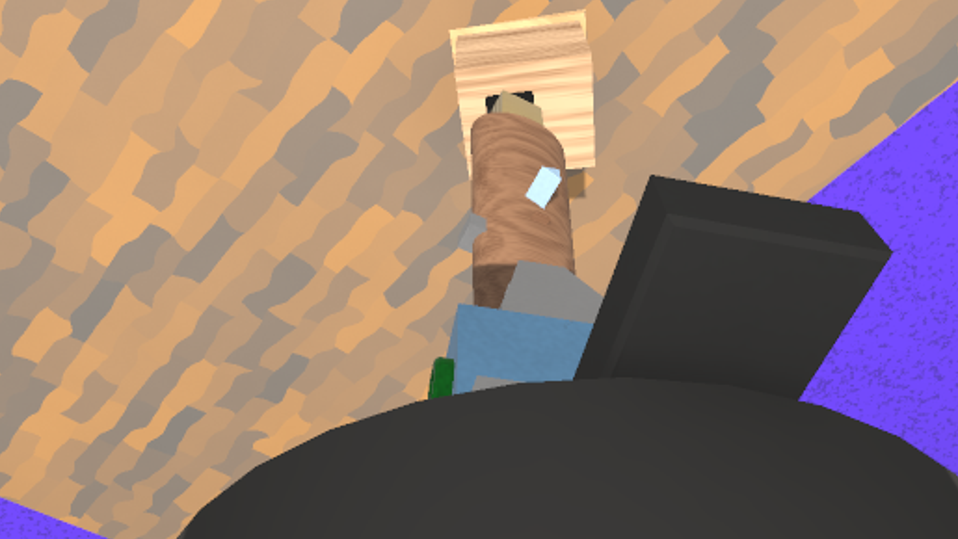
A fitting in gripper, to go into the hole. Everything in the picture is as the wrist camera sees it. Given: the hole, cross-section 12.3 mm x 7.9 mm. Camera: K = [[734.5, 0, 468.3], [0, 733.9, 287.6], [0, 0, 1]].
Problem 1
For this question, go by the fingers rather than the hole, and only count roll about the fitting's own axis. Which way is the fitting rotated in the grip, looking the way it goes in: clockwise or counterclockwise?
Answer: clockwise
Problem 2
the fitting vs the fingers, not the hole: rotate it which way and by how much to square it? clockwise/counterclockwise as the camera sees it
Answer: counterclockwise, 14°
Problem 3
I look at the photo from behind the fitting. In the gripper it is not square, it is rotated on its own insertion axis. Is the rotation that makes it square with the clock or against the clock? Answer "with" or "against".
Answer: against
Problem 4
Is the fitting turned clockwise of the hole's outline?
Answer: Yes.
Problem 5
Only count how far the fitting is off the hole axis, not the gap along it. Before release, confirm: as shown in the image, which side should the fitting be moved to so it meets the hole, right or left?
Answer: Left
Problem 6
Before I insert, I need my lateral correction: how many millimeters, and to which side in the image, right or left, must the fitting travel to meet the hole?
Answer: 1.5 mm, left
